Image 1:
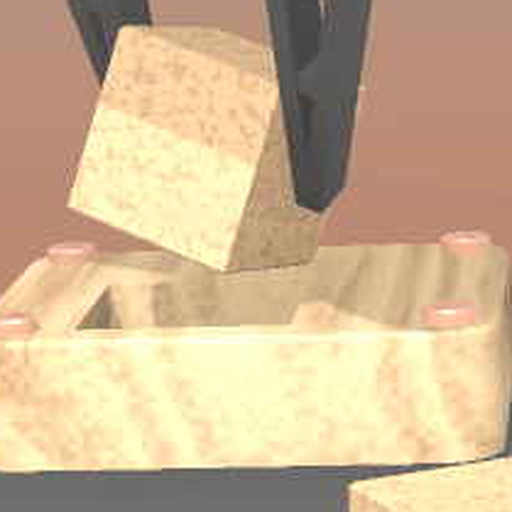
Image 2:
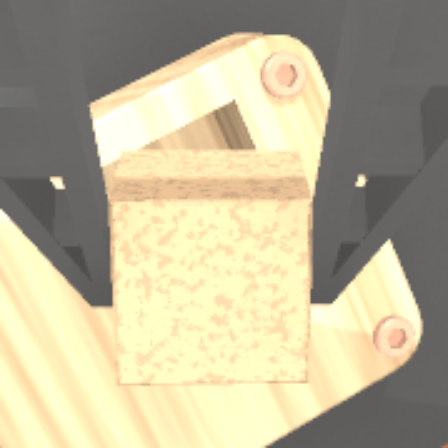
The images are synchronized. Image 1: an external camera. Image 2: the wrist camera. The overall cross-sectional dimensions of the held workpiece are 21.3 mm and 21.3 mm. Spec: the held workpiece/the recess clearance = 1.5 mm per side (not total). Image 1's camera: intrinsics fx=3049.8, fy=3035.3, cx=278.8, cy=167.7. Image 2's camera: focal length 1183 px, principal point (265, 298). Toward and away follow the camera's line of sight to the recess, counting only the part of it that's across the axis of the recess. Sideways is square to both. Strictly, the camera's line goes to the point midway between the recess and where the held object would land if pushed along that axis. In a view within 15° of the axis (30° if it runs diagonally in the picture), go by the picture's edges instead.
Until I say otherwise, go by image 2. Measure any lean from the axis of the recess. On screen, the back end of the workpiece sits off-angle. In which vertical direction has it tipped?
Down

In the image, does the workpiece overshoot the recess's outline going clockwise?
Yes.

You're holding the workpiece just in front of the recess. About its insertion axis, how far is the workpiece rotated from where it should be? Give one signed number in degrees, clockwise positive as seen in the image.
+23°

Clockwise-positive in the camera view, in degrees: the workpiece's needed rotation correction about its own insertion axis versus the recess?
-23°

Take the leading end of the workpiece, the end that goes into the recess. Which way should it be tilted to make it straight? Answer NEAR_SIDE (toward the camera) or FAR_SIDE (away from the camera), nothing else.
NEAR_SIDE

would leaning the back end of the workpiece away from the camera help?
yes
